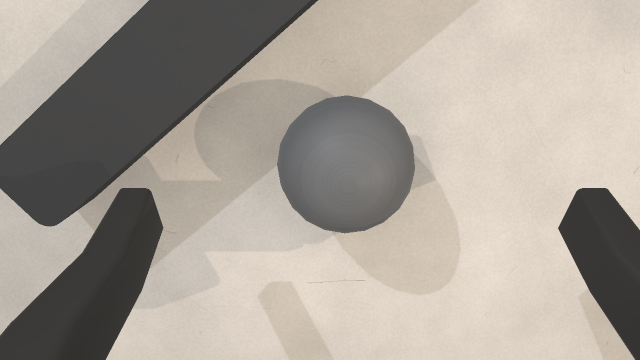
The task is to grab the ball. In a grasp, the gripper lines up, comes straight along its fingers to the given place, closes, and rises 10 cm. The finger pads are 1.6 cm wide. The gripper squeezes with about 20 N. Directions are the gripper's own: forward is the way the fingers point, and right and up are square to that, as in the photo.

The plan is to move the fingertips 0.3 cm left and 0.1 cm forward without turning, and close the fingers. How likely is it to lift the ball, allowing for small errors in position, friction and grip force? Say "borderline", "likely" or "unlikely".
unlikely
